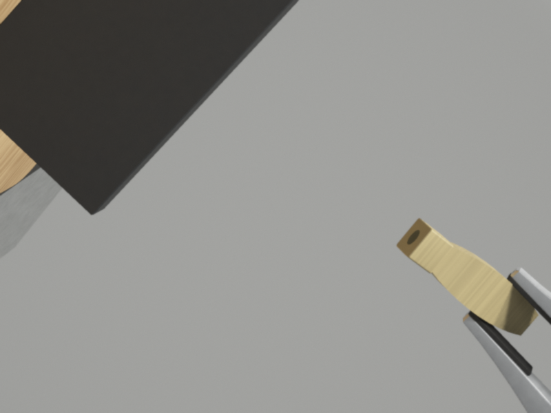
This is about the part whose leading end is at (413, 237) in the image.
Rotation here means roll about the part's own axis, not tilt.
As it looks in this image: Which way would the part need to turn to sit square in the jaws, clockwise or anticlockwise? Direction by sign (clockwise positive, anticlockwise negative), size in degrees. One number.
11
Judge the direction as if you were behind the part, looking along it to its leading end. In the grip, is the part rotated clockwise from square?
Yes
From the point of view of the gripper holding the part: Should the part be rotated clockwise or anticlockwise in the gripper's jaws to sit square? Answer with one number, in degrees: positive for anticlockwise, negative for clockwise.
11
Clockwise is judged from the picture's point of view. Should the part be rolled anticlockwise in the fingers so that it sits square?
No
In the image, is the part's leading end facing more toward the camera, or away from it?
Toward
